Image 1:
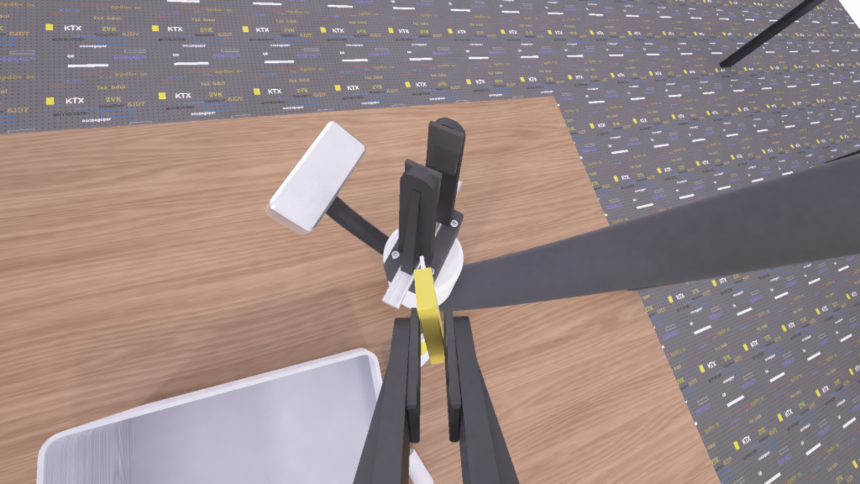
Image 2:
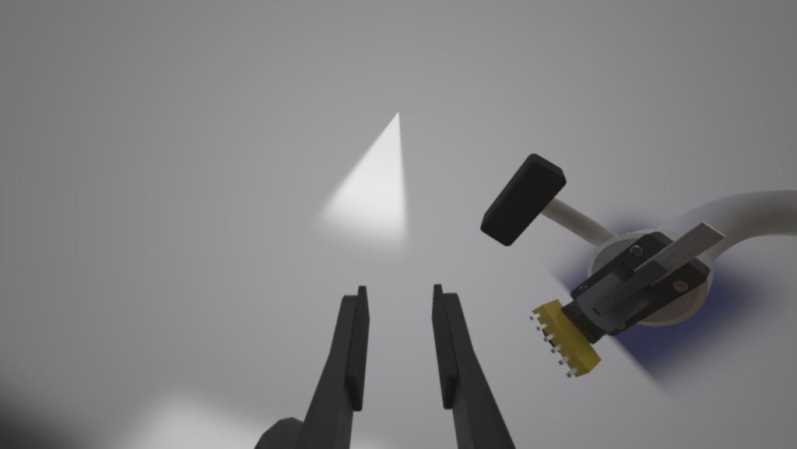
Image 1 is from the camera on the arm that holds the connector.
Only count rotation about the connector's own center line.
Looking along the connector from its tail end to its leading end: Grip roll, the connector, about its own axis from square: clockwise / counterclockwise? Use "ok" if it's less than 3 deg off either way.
Counterclockwise
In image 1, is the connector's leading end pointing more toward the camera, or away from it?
Away
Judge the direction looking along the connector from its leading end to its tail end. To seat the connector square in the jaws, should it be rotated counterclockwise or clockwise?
Counterclockwise
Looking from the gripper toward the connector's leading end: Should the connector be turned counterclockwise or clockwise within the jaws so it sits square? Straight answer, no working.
Clockwise
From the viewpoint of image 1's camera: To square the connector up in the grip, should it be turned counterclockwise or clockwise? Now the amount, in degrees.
Clockwise, 8 deg
